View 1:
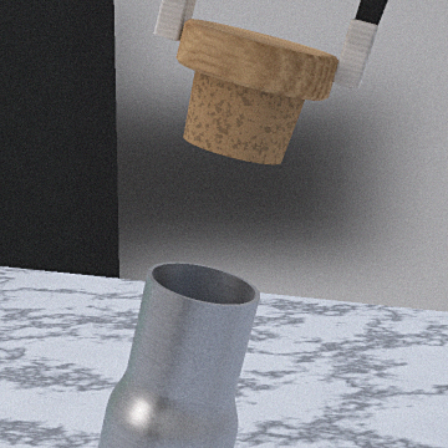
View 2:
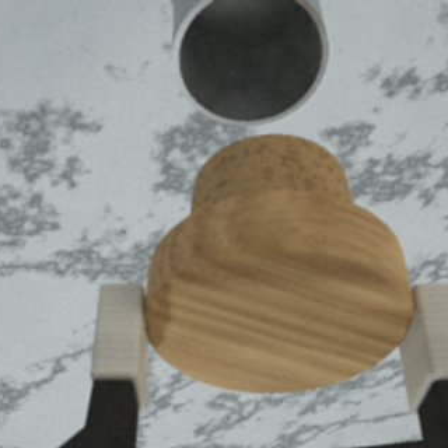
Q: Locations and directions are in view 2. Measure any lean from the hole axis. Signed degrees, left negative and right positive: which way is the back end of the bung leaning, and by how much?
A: -2.3°
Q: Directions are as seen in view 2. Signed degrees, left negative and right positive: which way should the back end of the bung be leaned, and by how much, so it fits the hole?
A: +2.3°
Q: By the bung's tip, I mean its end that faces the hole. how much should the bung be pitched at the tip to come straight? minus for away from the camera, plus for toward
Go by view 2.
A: -3.3°
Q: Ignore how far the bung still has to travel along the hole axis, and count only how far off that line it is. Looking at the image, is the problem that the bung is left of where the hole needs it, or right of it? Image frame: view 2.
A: It's right of it.
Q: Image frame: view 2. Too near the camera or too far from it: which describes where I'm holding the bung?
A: Too far from it.
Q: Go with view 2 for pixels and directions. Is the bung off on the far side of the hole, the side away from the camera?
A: Yes
